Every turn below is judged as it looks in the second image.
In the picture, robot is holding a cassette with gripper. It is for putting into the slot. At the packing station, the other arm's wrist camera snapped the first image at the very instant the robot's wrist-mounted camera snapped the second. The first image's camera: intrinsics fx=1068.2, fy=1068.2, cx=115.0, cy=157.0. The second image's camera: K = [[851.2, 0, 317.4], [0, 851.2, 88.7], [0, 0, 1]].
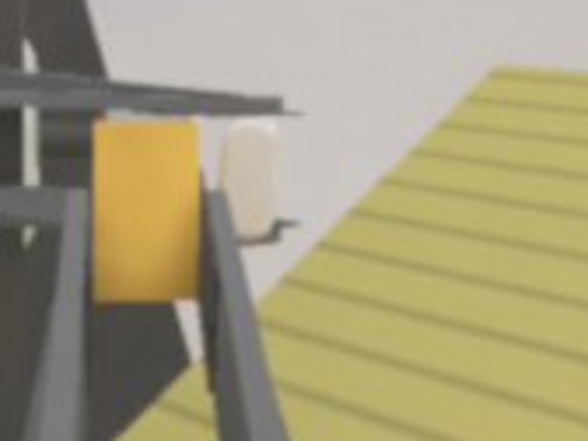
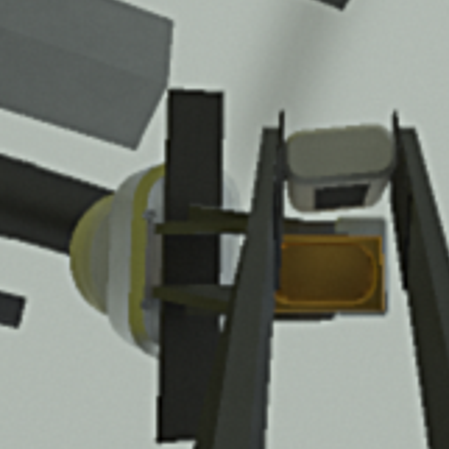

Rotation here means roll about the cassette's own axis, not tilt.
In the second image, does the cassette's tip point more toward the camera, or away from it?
away
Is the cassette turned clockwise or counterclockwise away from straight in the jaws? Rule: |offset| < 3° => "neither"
counterclockwise
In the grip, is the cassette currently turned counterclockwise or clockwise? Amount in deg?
6° counterclockwise
